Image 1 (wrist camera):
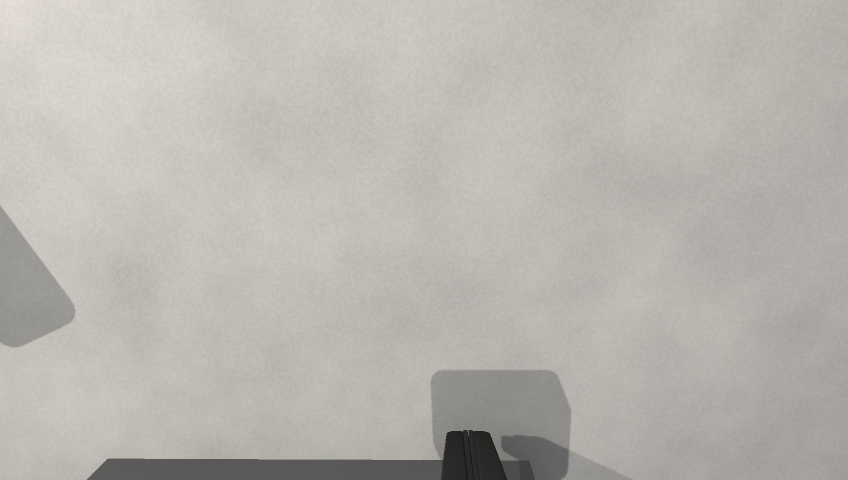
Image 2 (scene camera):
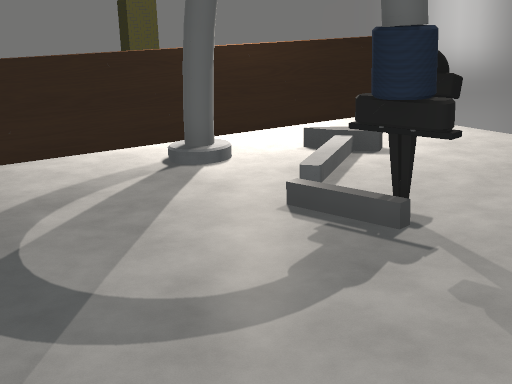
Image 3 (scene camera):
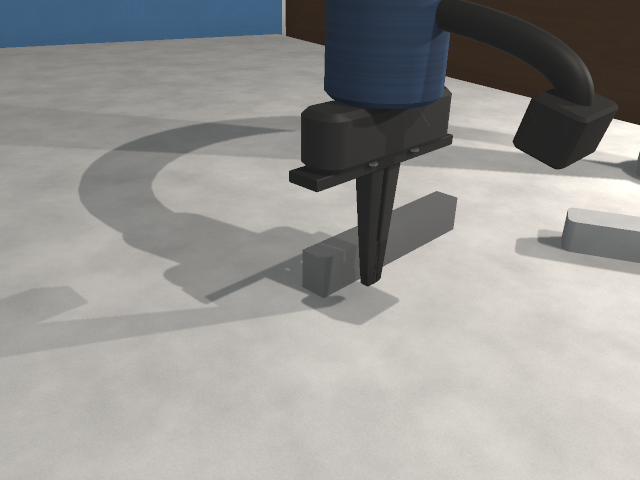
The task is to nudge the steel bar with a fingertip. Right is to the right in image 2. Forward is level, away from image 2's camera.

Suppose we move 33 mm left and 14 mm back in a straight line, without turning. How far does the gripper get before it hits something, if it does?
About 16 mm
